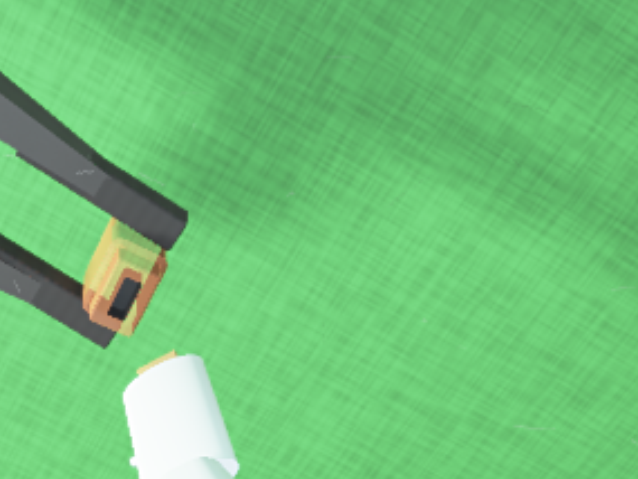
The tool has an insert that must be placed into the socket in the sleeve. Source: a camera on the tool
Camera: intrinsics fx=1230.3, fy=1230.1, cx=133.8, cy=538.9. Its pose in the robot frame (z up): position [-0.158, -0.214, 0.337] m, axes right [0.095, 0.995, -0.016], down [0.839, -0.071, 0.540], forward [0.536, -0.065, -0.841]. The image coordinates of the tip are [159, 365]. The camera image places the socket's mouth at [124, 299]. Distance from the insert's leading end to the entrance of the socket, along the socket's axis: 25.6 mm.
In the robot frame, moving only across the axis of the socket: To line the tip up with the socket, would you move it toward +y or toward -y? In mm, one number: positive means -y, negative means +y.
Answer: 5.9
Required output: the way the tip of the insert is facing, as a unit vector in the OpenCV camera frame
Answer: [-0.10, -0.57, 0.82]
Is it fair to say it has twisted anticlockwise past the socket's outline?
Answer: No
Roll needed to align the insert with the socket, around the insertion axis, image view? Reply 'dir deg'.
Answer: ccw 36.3
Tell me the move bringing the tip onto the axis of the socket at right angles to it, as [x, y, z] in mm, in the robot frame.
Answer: [-3.0, -5.9, 0.2]
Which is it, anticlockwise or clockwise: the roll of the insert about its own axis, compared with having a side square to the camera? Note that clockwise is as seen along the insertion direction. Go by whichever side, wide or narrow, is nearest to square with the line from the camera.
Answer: anticlockwise
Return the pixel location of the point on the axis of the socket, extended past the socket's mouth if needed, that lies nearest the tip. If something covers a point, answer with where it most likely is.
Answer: [125, 353]
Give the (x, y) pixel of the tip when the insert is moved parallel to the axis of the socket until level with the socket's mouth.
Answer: [156, 310]
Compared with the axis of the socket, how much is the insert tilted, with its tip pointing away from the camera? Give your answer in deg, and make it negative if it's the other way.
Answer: -1.8
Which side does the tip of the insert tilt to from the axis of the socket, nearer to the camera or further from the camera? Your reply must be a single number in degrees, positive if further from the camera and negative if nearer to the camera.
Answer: -1.8
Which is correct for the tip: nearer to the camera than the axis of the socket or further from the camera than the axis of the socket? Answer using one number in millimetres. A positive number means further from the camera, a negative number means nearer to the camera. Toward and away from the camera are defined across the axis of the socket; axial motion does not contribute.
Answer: 2.6
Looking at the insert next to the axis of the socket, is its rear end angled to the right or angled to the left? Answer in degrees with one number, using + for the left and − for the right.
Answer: -5.5
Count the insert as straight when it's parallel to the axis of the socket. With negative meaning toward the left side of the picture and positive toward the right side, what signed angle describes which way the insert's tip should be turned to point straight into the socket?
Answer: +5.5°
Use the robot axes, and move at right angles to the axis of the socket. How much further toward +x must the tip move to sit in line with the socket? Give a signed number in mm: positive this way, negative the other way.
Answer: -3.0
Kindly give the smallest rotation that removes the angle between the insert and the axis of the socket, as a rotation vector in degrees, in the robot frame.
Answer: [5, -2, 0]
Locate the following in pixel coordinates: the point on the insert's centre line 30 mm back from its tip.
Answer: [182, 449]
